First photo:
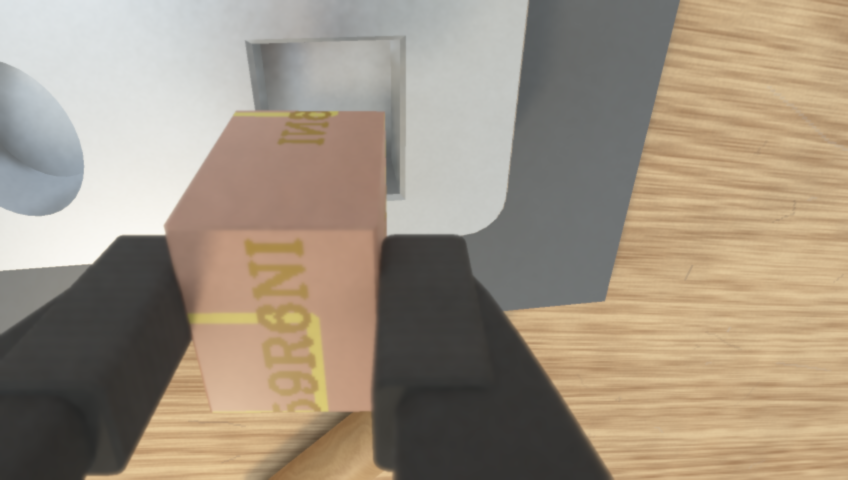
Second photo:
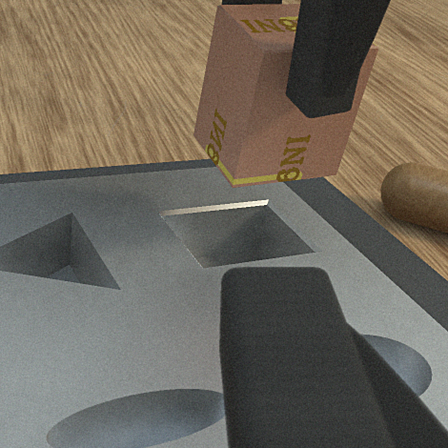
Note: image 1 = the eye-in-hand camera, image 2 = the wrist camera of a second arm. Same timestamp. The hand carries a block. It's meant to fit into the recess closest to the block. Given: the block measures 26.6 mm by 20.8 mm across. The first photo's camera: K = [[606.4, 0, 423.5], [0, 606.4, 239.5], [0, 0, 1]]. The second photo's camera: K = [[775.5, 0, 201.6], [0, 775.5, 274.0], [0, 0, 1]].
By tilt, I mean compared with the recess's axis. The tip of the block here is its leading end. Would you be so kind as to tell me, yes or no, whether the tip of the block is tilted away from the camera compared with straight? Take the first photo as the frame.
Yes
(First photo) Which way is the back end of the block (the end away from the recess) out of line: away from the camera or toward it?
Toward it
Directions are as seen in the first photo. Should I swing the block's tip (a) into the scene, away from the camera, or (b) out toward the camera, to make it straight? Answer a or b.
b
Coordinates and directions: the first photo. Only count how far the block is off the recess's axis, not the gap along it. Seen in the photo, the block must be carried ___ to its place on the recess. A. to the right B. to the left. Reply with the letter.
A
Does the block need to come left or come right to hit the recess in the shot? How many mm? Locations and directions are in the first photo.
Right, 3.2 mm
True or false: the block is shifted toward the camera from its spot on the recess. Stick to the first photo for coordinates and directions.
False
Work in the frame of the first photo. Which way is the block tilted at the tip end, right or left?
Right
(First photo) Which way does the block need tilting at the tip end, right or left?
Left
